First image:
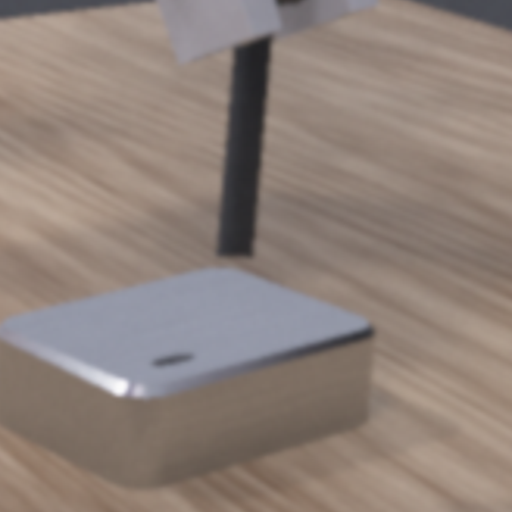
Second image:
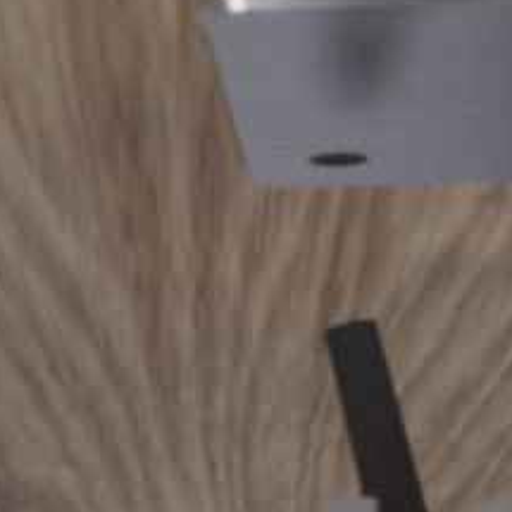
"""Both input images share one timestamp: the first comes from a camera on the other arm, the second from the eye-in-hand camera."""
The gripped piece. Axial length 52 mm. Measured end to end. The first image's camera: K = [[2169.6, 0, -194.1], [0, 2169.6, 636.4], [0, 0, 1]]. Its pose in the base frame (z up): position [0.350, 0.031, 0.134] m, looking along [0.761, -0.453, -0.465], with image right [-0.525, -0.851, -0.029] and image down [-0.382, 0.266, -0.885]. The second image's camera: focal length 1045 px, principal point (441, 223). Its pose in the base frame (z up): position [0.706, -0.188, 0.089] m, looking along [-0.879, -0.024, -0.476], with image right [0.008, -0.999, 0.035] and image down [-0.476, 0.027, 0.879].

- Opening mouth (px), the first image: (173, 359)
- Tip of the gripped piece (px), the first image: (234, 257)
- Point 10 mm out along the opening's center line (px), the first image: (176, 297)
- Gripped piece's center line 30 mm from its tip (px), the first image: (253, 43)
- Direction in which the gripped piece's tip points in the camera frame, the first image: [-0.05, 0.98, 0.19]
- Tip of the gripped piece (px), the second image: (350, 326)
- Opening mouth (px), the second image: (338, 159)
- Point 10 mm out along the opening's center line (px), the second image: (337, 226)
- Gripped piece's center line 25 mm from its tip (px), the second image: (392, 496)
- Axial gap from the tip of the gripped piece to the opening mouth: 19 mm
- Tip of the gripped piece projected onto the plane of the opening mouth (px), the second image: (350, 201)
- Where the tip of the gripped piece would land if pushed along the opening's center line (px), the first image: (226, 380)
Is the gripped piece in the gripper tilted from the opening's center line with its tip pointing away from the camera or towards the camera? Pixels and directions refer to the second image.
Away
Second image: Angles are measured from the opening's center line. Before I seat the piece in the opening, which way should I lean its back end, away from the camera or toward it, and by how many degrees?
Away from the camera, by 13 degrees.
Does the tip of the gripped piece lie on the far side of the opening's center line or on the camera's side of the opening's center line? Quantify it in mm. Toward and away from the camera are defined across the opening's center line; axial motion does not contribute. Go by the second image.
Far side, 11 mm
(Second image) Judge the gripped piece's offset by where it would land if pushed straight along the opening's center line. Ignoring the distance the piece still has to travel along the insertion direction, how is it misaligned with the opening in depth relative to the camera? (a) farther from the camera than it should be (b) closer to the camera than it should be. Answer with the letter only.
a
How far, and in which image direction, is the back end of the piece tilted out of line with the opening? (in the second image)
12° to the right
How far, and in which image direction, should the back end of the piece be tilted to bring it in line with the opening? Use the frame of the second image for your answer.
12° to the left
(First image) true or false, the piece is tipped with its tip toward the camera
true
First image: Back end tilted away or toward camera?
away
